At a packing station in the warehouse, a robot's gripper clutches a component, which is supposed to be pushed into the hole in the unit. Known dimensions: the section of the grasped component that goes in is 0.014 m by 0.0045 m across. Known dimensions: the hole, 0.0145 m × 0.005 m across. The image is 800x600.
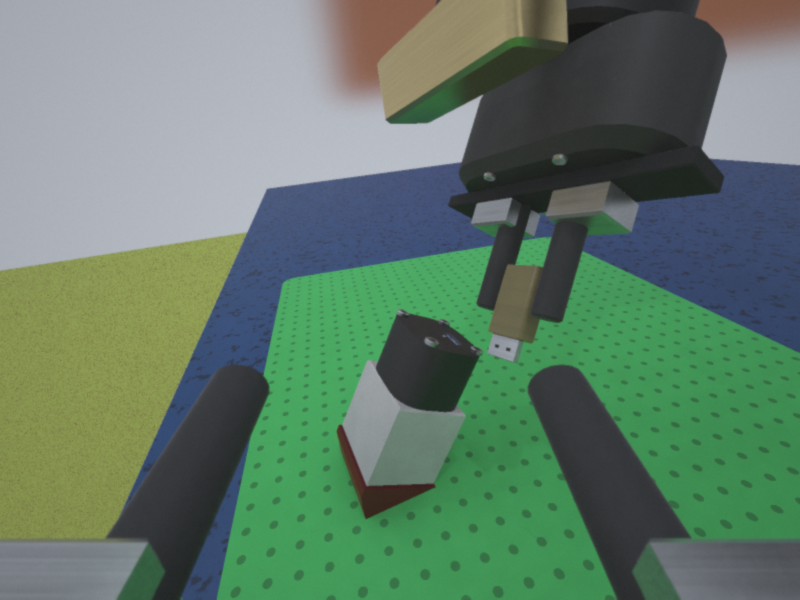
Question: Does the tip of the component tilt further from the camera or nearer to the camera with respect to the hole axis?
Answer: nearer
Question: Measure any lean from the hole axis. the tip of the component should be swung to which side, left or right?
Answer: left
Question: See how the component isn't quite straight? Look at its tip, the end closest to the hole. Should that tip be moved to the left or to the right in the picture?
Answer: Left
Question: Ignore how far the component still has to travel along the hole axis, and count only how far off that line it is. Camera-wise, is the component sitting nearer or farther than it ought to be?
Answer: nearer
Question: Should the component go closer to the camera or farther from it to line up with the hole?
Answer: Farther
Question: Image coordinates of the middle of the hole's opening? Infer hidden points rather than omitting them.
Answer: [452, 338]
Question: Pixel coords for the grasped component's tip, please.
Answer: [503, 359]
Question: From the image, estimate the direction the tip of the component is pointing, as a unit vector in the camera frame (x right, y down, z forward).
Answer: [-0.29, 0.96, -0.04]
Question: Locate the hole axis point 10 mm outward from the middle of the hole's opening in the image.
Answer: [461, 320]
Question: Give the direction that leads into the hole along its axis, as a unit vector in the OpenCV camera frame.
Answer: [-0.36, 0.90, 0.24]
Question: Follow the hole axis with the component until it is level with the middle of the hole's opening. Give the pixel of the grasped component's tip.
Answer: [494, 376]
